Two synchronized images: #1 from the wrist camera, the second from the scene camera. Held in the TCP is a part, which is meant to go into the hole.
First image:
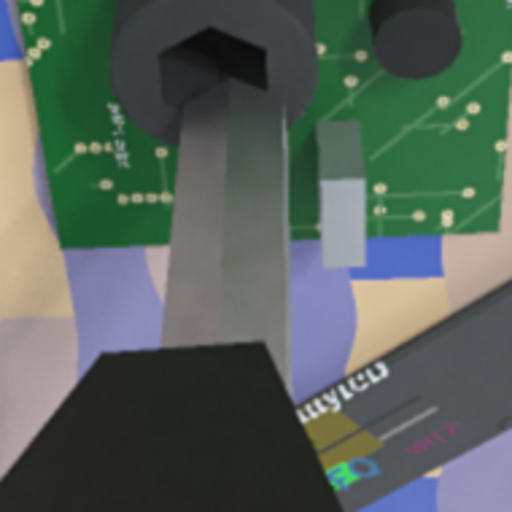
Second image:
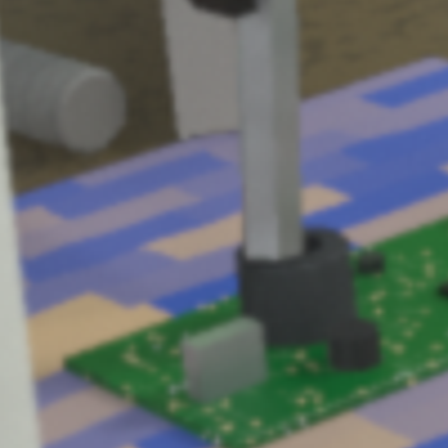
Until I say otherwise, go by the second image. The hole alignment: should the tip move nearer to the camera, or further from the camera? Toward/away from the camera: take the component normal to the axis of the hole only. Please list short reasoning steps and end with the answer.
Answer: The second image: tip at (273, 253), hole at (291, 246)
The first image: tip at (236, 122), hole at (213, 76)
Let g be the gap along the axis, d the offset away from the second image's camera, and s the offset to the right in the second image
s ≈ -2.8 mm
In the second image it looks -0.8 mm out along the axis: 0.93 g + 0.36 d = -0.8
In the first image it looks 1.9 mm across the axis (right is positive): -0.87 d + 0.49 s = 1.9
Solving: g = 0.6 mm, d = -3.8 mm
So: further
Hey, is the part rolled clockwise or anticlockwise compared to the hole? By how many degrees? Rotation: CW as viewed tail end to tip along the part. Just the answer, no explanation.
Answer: anticlockwise, 3 degrees
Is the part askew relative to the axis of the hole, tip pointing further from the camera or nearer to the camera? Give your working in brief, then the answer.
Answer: If it were straight, the part would be seen about 69° from end-on
It's seen about 73° from end-on
Its tail end leans 73 - 69 = 4° further from the camera, so its tip points nearer to the camera
So: nearer
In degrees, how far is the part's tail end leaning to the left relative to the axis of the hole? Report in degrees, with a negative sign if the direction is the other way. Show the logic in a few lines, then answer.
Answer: Tip at (273, 253)
30 mm back along its center line: (267, 52)
If it were straight, that would be at (251, 57)
The difference has a component of 16.6 px to the right
At about 6.98 px/mm, that's 16.6 / 6.98 = 2.4 mm
Its tail end leans asin(2.4 / 30) = 5° that way, so its tip points to the left
So: -5
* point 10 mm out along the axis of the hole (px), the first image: (212, 155)
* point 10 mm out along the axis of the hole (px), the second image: (284, 182)
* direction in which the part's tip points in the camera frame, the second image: [0.03, 0.99, 0.17]
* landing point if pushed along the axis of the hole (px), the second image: (273, 257)
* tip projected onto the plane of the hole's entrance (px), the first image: (236, 118)
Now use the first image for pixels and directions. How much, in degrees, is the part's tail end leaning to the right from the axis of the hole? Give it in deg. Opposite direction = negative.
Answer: -1
